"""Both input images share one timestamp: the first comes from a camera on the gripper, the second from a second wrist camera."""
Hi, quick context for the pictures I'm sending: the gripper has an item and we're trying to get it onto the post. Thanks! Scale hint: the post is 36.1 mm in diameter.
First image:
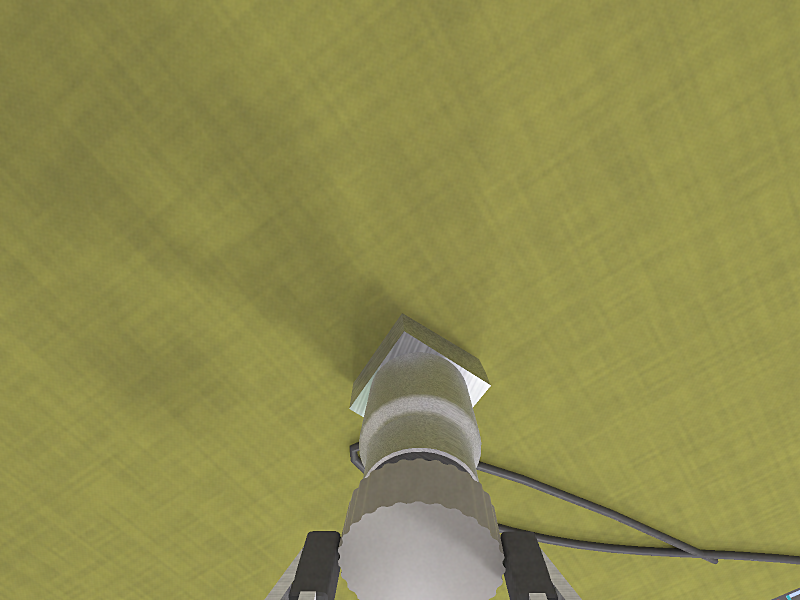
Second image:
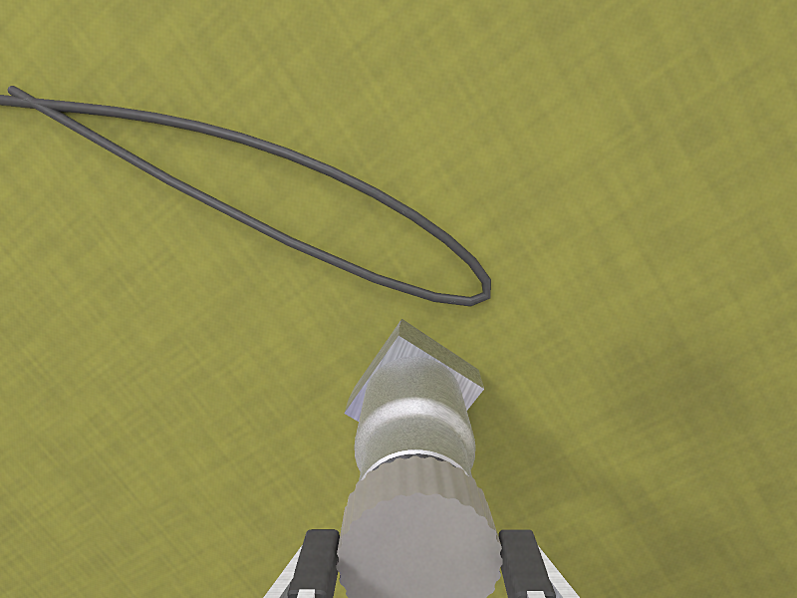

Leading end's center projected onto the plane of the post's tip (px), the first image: (420, 500)
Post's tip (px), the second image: (416, 503)
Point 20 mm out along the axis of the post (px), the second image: (418, 567)
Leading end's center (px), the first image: (421, 518)
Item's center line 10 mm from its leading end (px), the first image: (420, 552)
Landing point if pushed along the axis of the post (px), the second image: (416, 503)
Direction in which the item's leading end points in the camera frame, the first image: [0.07, -0.32, 0.95]
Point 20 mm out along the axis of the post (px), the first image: (421, 565)
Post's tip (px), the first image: (420, 501)
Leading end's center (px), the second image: (416, 520)
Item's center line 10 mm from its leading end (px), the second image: (418, 551)

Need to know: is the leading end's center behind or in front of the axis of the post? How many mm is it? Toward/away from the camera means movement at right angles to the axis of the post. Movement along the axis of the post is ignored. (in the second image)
0.0 mm

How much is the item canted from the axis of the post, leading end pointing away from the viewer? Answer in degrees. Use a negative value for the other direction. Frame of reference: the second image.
2

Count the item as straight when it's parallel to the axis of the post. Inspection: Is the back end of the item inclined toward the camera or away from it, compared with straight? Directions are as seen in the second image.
The back end is inclined 2° toward the camera.
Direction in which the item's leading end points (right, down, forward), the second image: [-0.01, -0.22, 0.98]
